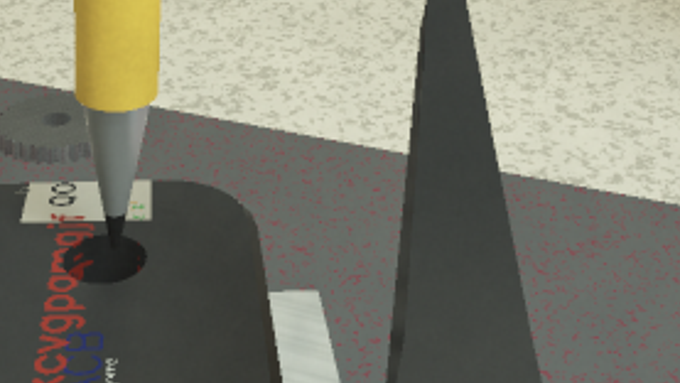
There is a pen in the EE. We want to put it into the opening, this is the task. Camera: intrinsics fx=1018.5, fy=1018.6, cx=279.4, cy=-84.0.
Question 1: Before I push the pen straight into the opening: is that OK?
Not yet. Tilt the pen's back end 3° further from the camera, pivoting on its bottom. Move the pen 1 mm to the left and 1 mm nearer to the camera. Then slide it straight in.
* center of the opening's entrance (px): (104, 258)
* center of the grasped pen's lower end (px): (115, 247)
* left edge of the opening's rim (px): (62, 261)
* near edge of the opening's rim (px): (104, 283)
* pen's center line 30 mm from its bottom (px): (117, 36)
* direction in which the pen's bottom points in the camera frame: [-0.06, 0.95, 0.31]
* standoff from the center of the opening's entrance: 1 mm
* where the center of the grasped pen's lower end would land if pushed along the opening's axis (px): (115, 255)
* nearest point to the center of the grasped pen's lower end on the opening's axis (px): (104, 250)
